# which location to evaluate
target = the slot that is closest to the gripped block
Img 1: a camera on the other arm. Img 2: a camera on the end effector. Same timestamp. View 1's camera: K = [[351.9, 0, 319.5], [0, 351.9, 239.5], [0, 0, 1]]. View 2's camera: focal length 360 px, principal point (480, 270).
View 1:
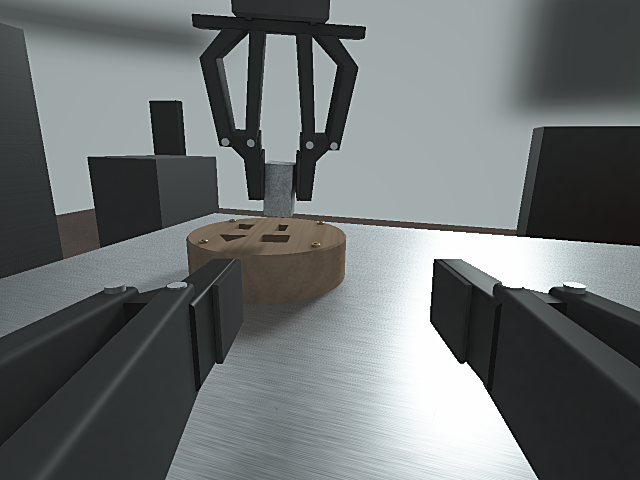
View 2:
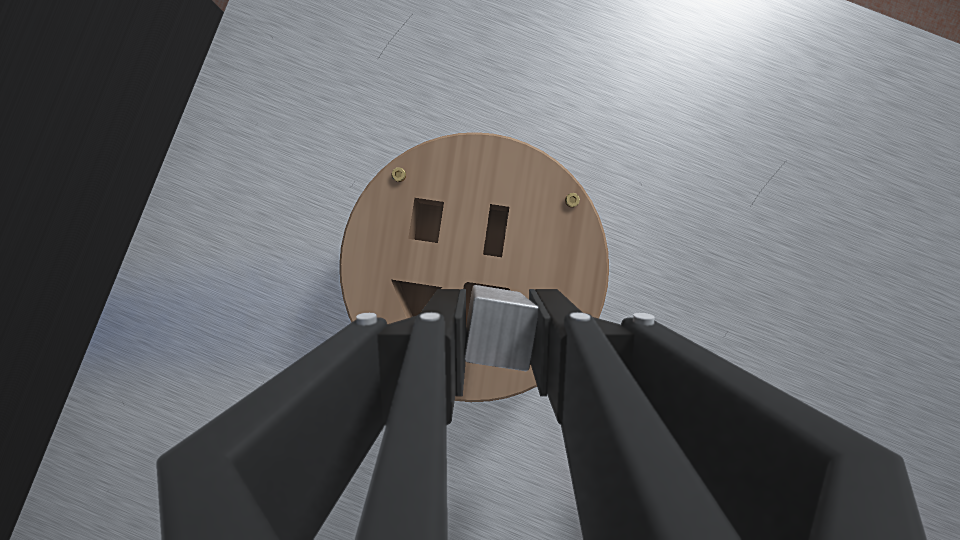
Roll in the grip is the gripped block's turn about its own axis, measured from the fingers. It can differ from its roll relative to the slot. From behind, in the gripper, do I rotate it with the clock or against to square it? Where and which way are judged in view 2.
against
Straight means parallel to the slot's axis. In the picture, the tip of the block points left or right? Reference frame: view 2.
left
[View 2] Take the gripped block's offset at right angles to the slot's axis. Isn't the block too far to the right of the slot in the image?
Yes
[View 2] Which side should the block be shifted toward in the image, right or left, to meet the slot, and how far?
Left, 3.5 mm
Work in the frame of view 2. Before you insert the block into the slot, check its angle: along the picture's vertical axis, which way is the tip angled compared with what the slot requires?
Up
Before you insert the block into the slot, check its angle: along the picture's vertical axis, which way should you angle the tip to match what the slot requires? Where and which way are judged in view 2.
Down
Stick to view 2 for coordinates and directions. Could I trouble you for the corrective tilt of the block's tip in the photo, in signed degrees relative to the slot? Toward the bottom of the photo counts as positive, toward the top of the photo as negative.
+4°
